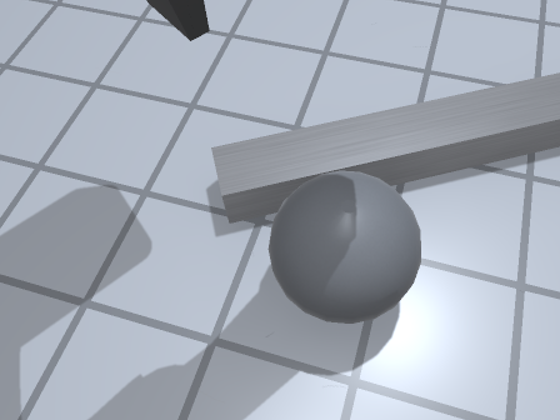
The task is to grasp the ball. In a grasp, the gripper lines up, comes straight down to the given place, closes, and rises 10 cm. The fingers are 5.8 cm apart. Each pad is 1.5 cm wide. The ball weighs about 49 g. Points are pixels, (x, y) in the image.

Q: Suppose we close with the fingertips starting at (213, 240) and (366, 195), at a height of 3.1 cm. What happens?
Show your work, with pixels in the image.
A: Way in: a finger hits the ball at (380, 185).
Answer: A finger hits the ball on the way in.
